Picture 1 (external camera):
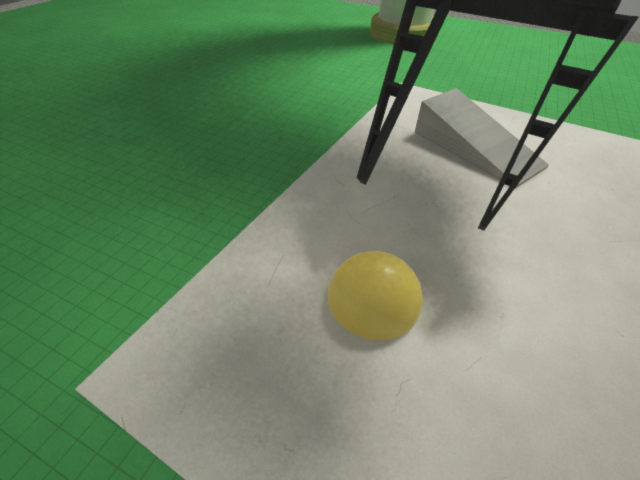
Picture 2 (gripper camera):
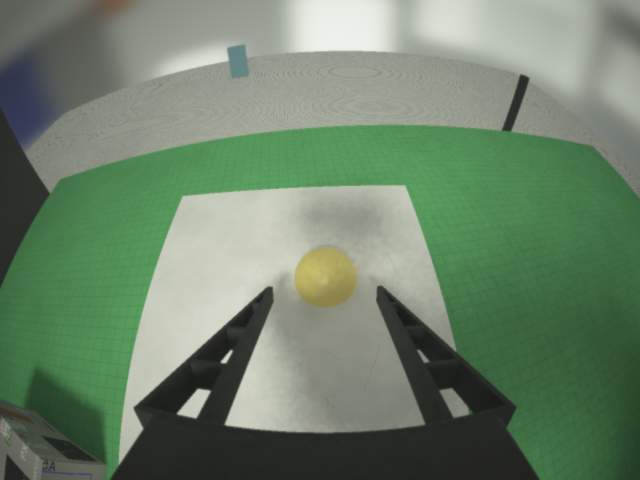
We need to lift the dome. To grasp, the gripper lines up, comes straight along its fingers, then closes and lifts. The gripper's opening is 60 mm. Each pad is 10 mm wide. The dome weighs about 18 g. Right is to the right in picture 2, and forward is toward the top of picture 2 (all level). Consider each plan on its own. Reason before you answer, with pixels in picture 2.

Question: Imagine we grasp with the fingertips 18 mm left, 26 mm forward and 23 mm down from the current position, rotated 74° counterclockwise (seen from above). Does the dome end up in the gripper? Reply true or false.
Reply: Open fingertips: [283, 314] and [311, 244]
Their height above the table: 17 mm
Way in: clear.
The fingers overlap it by 17 mm from their tips.
They meet a corner or a slope.
That's too steep for friction to hold.
Answer: false

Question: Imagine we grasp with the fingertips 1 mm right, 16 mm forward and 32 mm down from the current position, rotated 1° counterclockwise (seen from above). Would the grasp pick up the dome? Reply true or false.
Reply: Open fingertips: [283, 295] and [368, 293]
Their height above the table: 8 mm
Way in: clear.
The fingers overlap it by 5 mm from their tips.
They meet a corner or a slope.
That's too steep for friction to hold.
Answer: false
